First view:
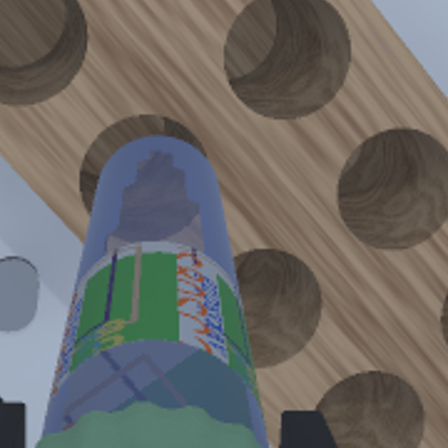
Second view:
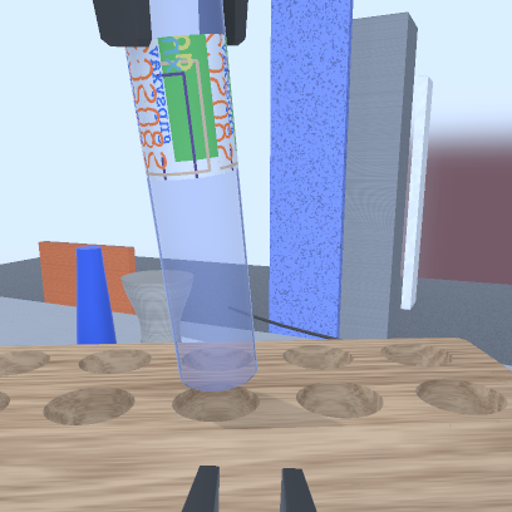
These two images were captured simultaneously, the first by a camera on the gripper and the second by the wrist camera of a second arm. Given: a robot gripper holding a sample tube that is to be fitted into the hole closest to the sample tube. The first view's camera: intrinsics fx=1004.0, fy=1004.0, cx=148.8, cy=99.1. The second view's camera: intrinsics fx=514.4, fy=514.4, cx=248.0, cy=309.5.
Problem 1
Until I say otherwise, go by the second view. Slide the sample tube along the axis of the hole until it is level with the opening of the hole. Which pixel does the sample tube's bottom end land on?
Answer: [219, 400]
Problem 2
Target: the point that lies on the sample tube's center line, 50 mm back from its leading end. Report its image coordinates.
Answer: [200, 233]
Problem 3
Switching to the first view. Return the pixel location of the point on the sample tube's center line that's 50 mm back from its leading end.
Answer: [156, 279]
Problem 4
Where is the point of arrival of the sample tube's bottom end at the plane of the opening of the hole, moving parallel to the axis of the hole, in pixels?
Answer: [150, 181]
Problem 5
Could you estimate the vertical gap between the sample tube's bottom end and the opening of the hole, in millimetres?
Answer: 10.7 mm
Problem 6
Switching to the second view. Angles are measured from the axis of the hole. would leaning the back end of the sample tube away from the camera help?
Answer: yes
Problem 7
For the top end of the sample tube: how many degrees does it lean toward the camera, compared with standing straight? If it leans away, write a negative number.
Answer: +8°
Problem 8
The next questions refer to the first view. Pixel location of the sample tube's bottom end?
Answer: [158, 194]
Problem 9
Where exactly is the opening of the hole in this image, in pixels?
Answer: [145, 179]
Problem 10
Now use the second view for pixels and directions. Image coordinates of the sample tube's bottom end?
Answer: [218, 372]
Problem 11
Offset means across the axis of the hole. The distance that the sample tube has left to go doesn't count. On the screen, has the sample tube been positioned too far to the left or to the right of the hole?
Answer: It has been positioned too far to the right.
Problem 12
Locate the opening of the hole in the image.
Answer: [216, 401]
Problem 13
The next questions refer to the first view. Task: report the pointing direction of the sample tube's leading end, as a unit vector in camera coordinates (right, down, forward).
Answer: [0.01, -0.20, 0.98]
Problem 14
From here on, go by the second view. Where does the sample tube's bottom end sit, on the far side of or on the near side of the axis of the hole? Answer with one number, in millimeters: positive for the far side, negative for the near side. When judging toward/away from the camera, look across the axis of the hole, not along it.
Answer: 0.5
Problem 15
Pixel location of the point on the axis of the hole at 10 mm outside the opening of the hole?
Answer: [215, 375]
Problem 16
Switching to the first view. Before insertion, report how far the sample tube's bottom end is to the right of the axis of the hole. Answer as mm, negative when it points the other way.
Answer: 1.2
